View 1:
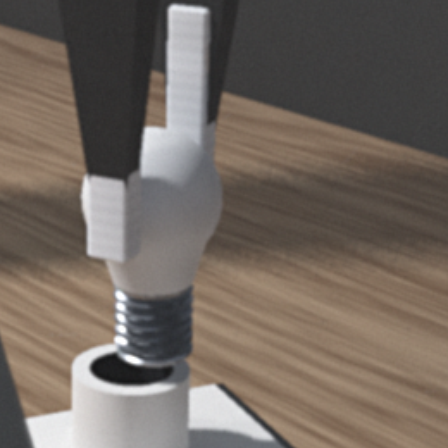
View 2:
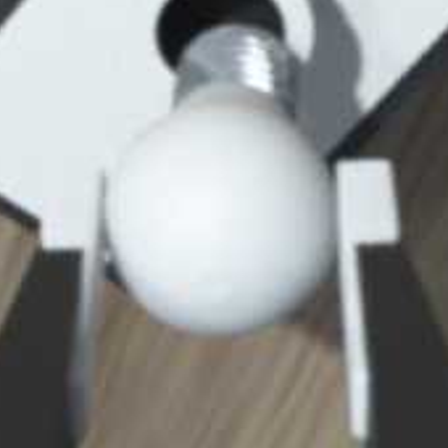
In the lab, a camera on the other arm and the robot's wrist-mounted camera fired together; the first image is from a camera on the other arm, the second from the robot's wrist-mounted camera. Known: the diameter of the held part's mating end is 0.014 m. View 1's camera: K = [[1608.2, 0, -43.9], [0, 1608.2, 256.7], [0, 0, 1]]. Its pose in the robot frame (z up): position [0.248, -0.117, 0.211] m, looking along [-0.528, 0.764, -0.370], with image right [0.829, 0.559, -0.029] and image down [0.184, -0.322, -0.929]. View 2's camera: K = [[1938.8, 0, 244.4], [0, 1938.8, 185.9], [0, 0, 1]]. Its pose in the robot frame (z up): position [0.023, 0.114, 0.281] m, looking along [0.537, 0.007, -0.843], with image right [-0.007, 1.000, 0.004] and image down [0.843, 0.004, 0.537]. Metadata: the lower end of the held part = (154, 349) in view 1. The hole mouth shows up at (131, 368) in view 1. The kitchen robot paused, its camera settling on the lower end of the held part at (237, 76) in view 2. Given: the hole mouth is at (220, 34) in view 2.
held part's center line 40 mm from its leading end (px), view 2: (213, 281)
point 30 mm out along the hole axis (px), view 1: (132, 209)
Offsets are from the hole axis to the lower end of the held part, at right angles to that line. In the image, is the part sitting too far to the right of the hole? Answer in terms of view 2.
Yes
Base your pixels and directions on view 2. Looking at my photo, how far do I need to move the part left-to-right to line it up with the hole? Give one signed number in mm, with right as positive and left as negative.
-2.0 mm
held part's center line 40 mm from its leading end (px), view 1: (151, 136)
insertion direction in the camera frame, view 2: [0.00, -0.54, 0.84]
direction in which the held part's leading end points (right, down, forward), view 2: [0.05, -0.53, 0.84]
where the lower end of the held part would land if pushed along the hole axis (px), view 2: (237, 61)
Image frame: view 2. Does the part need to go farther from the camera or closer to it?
Closer to the camera, by 3.5 mm.
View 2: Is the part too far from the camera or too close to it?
Too far from the camera, by 3.5 mm.
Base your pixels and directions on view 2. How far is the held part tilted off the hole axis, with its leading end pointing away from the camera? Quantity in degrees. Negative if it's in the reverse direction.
+0.1
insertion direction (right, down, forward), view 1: [0.03, 0.93, 0.37]
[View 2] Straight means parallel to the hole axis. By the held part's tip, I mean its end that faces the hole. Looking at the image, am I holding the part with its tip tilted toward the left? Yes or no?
No
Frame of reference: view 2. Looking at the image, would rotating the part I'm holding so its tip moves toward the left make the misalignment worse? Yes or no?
No
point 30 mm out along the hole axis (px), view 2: (218, 175)
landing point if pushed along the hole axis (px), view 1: (154, 368)
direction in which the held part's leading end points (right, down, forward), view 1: [0.06, 0.91, 0.41]
